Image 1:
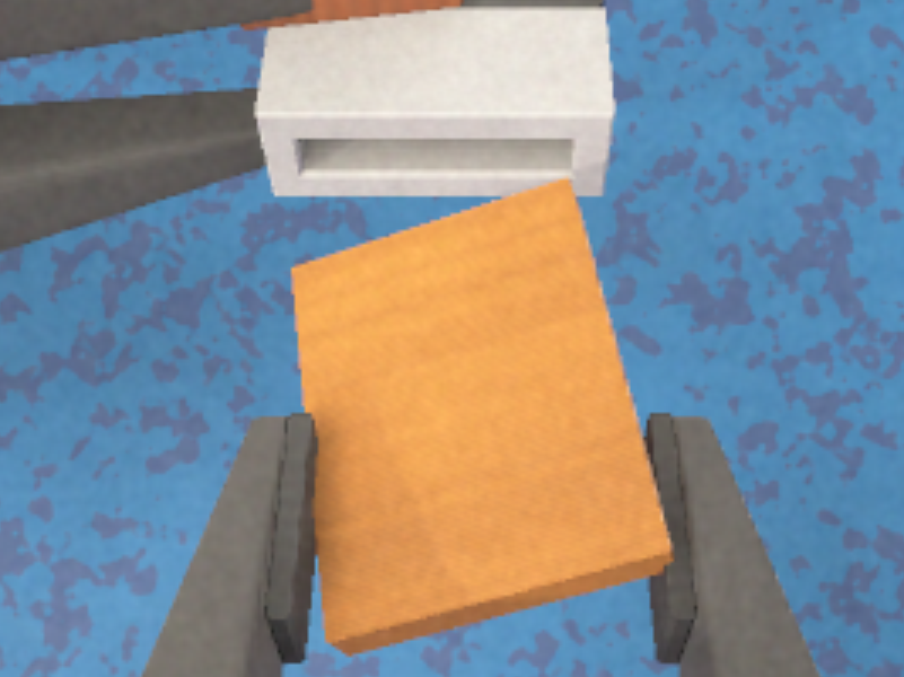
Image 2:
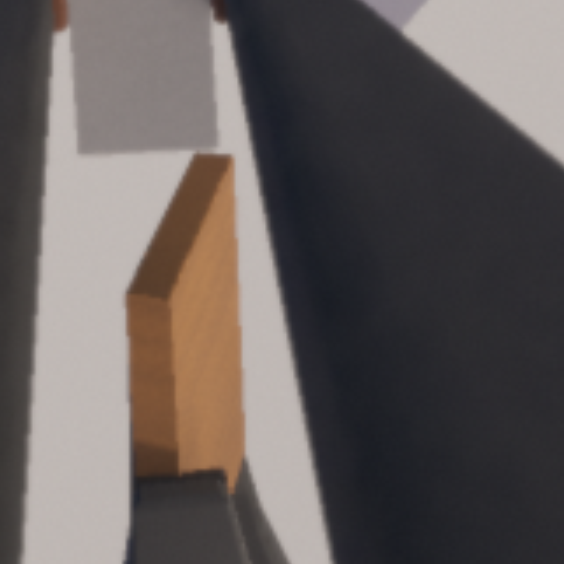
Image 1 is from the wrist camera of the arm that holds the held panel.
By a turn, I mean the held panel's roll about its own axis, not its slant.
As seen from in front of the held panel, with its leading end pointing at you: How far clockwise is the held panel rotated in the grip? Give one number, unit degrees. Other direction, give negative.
17

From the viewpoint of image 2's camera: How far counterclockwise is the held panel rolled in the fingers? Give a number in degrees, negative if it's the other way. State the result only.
-17
